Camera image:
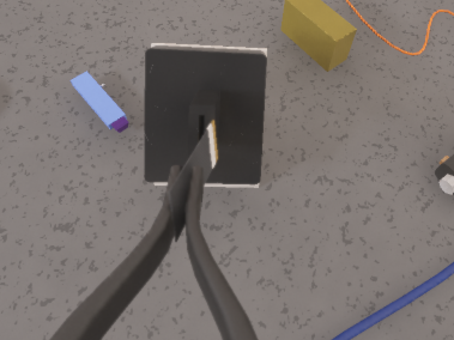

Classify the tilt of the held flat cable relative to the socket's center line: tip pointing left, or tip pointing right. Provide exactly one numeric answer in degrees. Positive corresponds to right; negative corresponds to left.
7

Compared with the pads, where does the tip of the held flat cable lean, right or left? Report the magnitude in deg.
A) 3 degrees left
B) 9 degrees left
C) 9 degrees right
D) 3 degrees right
C

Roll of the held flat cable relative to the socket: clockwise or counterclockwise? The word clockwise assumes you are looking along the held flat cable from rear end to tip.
counterclockwise

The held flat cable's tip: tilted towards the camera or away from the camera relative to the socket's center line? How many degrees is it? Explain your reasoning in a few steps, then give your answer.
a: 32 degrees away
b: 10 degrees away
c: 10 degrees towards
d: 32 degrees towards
If it were straight, the held flat cable would be seen about 19° from end-on
It's seen about 29° from end-on
Its rear end leans 29 - 19 = 10° away from the camera, so its tip points towards the camera
Answer: c

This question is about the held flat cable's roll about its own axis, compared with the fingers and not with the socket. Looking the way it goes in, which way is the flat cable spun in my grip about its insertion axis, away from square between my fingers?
Counterclockwise

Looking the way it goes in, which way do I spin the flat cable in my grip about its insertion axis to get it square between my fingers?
Clockwise
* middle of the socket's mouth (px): (201, 137)
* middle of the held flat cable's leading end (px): (215, 139)
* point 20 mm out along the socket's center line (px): (195, 152)
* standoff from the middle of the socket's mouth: 1.9 mm
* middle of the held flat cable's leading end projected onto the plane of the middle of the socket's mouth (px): (215, 138)
